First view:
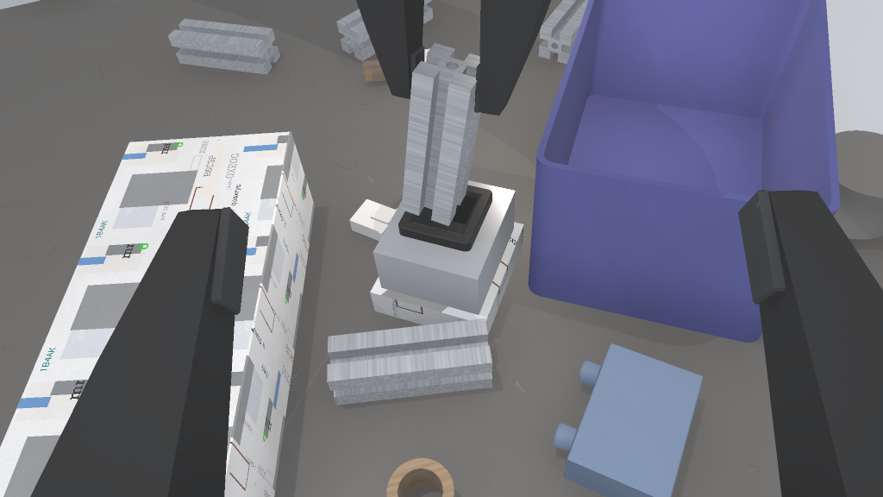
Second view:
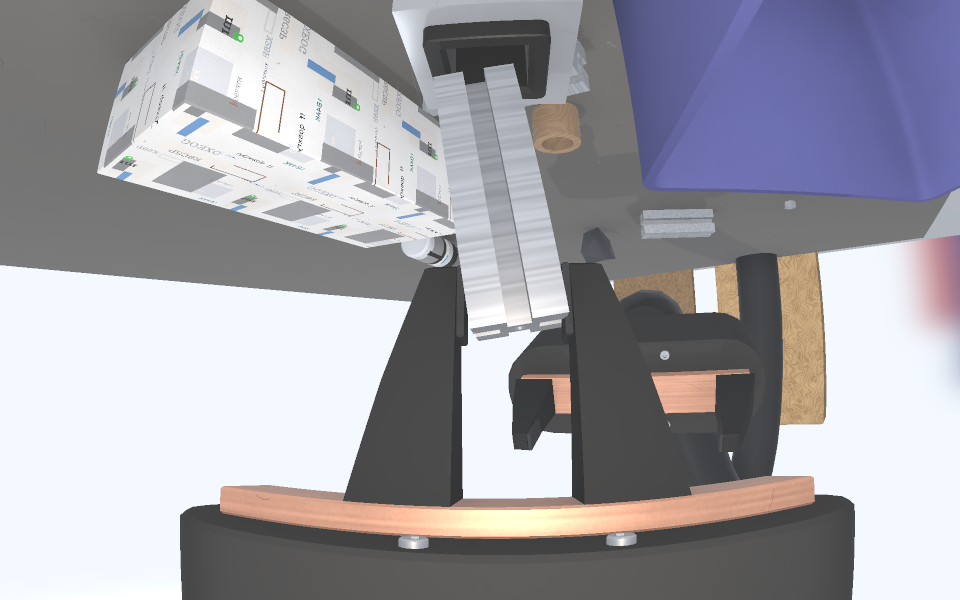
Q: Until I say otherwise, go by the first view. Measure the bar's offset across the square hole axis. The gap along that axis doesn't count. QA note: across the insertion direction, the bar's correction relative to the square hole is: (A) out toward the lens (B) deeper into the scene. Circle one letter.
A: B

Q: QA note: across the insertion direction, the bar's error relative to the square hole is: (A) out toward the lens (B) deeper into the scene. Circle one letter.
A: A

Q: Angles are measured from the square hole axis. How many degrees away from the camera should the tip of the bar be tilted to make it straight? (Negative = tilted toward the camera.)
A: 2°

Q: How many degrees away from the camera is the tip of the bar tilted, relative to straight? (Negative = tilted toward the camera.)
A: -2°

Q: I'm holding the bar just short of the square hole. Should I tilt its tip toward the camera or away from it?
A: Away from the camera.

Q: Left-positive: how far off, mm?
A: 4.4 mm

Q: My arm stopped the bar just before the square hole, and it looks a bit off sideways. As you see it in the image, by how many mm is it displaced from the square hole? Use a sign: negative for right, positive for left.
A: +4.4 mm

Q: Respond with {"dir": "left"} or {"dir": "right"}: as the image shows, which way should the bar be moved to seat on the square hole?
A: {"dir": "right"}

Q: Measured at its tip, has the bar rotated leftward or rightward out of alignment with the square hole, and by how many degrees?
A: Leftward, 10°
